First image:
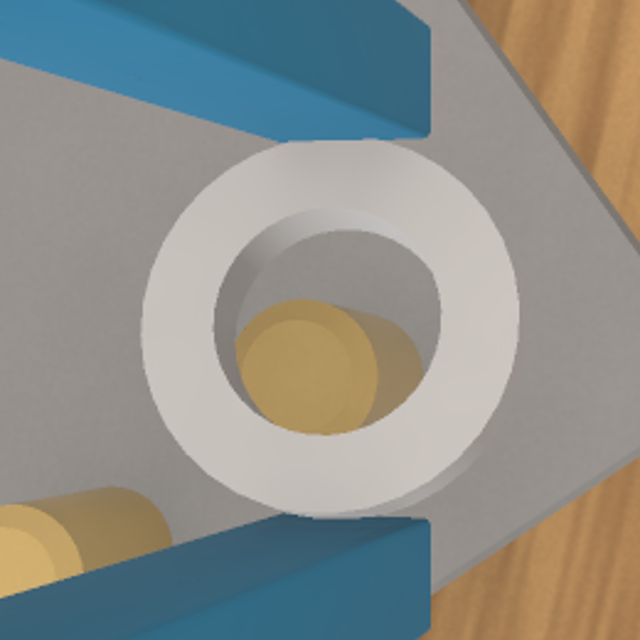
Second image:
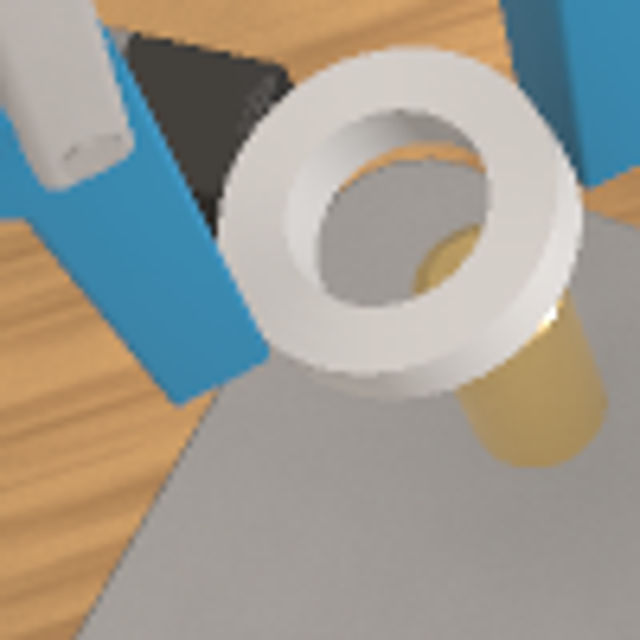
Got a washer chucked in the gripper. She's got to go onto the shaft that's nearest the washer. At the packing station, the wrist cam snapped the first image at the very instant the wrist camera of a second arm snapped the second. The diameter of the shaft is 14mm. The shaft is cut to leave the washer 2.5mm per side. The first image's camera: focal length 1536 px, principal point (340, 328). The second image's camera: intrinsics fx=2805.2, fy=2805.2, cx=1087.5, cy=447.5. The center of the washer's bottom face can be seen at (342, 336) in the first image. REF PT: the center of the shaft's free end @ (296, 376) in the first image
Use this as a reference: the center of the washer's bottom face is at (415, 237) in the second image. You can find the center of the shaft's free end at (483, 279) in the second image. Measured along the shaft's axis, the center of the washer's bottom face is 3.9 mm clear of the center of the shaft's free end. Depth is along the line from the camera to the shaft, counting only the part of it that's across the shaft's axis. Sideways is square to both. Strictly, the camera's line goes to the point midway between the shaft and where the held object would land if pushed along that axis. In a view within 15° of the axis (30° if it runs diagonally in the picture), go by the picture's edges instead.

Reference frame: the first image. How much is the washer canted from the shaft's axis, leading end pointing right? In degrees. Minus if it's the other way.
-1
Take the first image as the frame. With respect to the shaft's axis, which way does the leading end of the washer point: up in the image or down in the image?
Down
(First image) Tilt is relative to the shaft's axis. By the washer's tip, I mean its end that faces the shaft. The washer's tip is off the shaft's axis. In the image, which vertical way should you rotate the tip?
Up
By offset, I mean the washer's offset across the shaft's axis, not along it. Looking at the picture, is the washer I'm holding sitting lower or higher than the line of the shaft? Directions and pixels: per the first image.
higher
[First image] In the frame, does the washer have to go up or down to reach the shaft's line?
It has to go down in the frame.
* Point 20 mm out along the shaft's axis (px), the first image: (234, 374)
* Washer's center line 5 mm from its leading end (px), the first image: (330, 324)
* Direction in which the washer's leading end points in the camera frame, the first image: [0.19, 0.20, 0.96]
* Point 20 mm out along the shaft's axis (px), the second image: (437, 174)
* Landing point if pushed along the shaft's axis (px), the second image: (425, 257)
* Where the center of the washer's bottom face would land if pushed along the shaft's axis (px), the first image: (351, 337)
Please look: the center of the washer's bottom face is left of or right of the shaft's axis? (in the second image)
Left
